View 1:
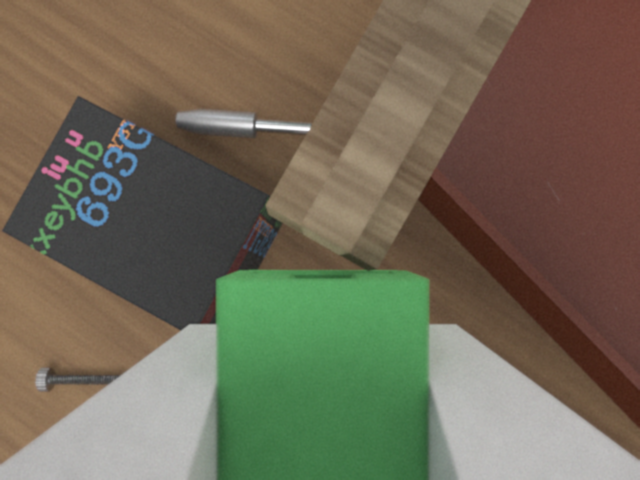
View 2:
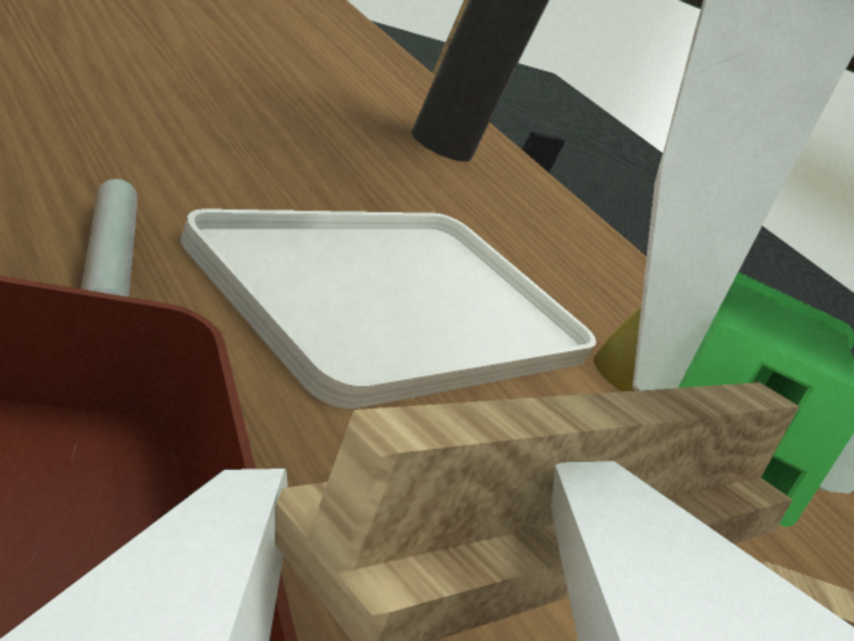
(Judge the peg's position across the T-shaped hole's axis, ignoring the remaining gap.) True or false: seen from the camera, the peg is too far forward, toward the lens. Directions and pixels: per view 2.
False

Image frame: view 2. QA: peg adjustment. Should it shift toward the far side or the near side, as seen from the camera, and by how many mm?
Near side, 1 mm

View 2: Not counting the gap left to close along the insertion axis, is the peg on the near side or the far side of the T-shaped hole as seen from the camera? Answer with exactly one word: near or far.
far

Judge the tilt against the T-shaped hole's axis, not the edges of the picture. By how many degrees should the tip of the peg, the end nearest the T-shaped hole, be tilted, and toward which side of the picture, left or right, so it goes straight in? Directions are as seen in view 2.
26° to the left

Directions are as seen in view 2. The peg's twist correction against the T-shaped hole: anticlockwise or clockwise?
The twist correction is clockwise.

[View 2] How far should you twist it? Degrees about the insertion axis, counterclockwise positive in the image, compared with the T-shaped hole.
-2

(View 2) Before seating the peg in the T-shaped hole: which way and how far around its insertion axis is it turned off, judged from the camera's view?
counterclockwise 2°

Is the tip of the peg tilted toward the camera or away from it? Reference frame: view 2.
away

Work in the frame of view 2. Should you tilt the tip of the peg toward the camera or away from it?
toward

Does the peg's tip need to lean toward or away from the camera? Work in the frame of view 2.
It needs to lean toward the camera.
